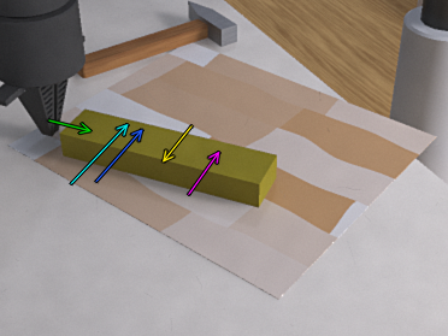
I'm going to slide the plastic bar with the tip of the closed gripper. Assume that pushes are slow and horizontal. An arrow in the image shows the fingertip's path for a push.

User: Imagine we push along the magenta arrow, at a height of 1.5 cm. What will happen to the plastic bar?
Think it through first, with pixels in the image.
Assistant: The push goes from (188, 194) to (218, 152).
In the image, it goes mostly up.
The center of mass is at (166, 155).
The push's line passes right of the center of mass.
Pushing up, right of the center of mass, turns it counterclockwise.
Answer: It slides, and turns counterclockwise by about 25° (seen from above).
